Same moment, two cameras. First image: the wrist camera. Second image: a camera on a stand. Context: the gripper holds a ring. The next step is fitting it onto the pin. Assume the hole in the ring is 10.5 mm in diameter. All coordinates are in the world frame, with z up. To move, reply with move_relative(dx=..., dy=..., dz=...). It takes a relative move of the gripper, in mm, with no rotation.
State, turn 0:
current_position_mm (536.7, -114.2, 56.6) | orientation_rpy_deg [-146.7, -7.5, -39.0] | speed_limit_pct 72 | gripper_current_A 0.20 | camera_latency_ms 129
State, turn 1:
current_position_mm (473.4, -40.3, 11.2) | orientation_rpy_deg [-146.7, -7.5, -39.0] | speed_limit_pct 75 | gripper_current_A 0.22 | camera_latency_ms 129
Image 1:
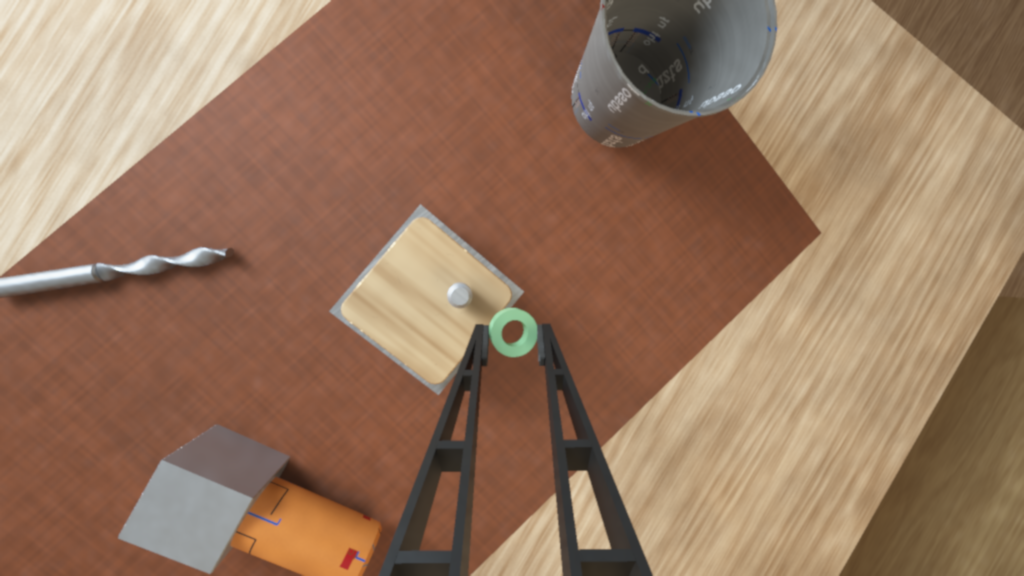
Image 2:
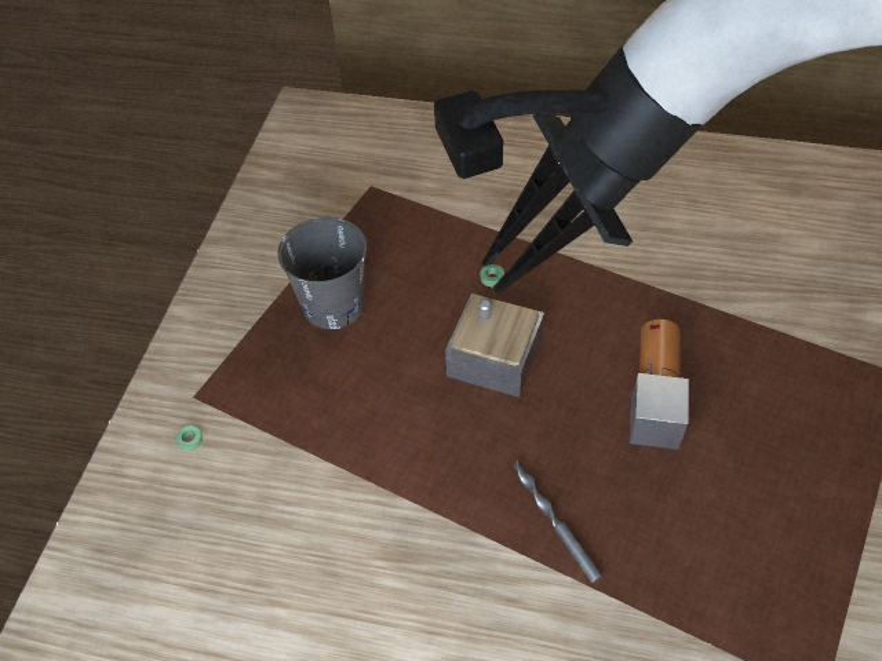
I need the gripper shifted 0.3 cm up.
move_relative(dx=0.0, dy=0.0, dz=3.0)
